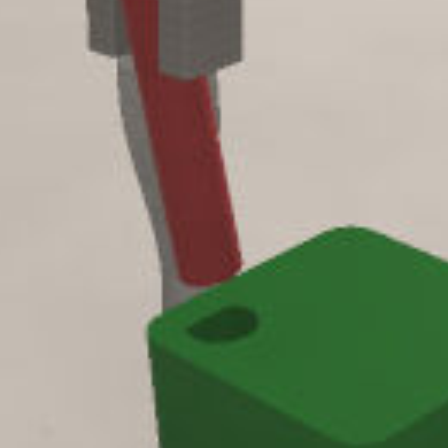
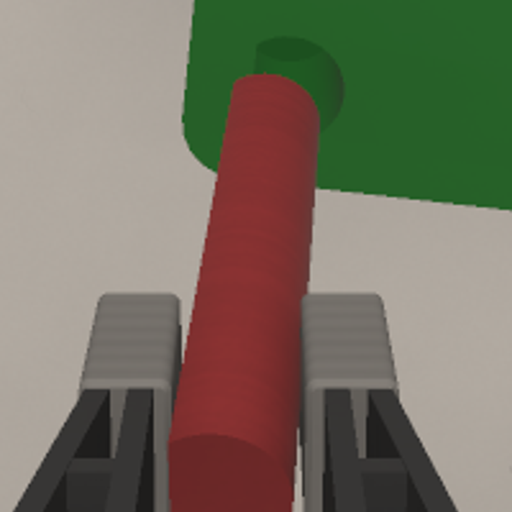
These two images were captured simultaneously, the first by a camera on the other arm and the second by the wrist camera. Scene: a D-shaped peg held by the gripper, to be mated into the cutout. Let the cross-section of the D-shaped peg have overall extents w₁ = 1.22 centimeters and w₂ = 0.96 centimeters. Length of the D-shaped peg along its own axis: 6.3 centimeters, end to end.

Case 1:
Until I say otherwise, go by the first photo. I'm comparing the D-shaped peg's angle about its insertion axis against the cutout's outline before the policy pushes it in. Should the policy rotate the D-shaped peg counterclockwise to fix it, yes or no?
No.

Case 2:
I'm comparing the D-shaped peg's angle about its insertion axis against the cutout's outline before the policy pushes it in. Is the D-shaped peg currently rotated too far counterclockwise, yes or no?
Yes.

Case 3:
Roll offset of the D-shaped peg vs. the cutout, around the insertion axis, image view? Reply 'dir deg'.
ccw 6

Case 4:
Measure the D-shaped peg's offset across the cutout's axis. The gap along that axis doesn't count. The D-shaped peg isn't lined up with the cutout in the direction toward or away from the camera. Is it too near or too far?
Too far

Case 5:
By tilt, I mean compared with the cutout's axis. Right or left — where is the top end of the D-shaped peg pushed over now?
It is pushed over to the left.

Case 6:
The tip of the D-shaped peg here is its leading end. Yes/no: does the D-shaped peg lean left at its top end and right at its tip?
yes

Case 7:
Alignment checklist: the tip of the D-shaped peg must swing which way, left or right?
left

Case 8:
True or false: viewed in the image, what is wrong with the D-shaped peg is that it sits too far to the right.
False

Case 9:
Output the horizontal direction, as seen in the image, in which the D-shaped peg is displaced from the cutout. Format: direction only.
left

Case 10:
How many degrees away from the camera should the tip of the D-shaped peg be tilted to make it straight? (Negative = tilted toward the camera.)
-2°
